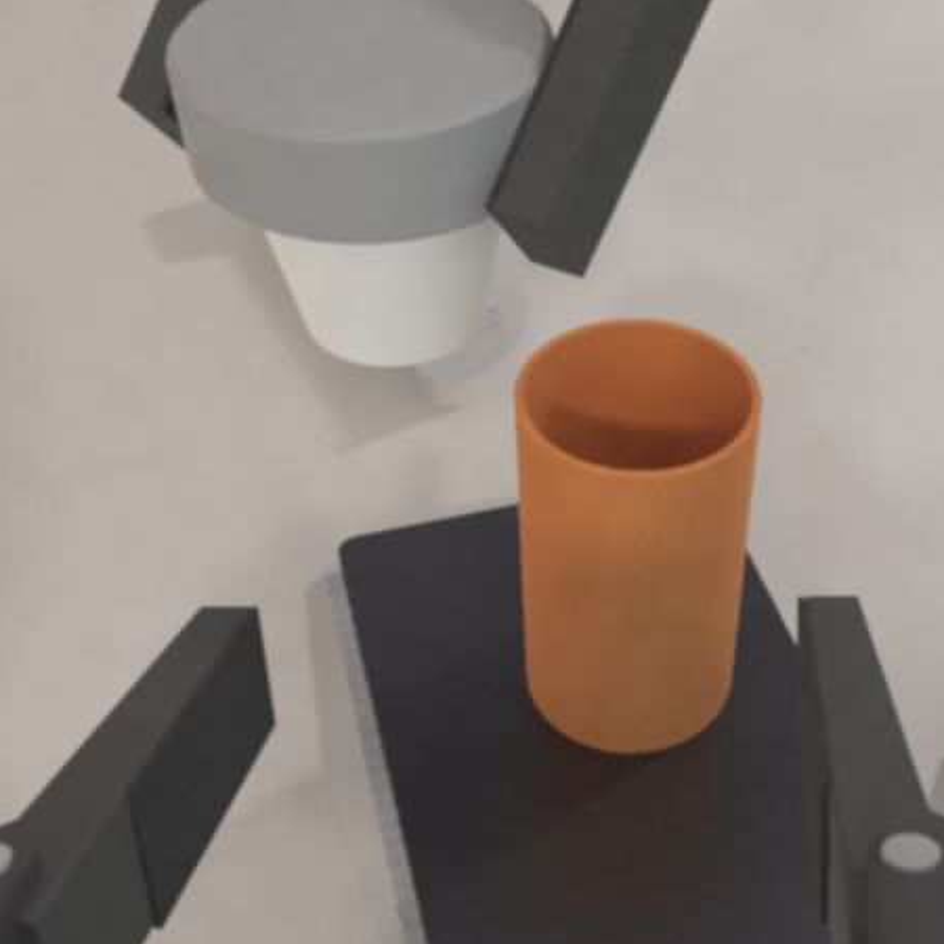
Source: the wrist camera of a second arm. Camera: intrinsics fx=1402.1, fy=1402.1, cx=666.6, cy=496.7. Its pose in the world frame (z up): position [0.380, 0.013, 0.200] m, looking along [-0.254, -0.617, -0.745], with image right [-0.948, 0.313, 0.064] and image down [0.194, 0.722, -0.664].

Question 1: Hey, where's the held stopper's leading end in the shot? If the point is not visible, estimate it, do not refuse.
[397, 309]
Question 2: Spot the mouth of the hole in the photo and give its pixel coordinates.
[638, 393]
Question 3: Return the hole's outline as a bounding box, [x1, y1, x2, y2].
[524, 324, 752, 470]
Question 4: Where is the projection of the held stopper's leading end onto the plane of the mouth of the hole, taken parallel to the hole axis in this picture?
[406, 381]
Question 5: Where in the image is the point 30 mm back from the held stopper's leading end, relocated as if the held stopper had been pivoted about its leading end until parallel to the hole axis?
[373, 94]
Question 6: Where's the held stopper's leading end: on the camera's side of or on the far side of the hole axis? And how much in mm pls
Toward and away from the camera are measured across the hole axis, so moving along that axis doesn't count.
Far side, 4.1 mm
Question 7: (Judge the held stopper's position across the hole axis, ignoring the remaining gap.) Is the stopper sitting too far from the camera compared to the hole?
Yes
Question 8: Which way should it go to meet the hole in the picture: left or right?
Right
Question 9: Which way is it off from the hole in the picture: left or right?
Left
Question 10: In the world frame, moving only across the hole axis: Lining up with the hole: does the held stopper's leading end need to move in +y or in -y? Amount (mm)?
+y, 10.8 mm
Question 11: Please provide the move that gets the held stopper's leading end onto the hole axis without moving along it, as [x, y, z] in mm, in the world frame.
[-29.3, 10.8, 0.9]
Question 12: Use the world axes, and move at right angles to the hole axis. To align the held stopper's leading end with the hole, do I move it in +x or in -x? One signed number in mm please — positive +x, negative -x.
-29.3
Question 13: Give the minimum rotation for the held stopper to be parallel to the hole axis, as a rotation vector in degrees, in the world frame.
[1, -1, 0]
